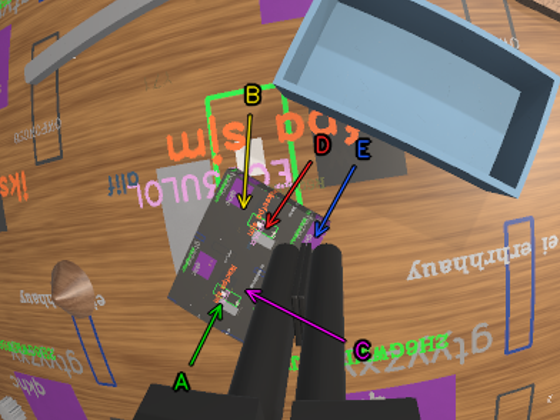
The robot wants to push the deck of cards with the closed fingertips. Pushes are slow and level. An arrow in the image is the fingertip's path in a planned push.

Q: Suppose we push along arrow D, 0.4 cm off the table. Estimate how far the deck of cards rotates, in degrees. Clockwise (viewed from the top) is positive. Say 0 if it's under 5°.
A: 0

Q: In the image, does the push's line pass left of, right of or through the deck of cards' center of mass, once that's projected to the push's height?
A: Through it

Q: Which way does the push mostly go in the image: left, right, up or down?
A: down

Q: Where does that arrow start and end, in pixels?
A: From (310, 162) to (267, 226)
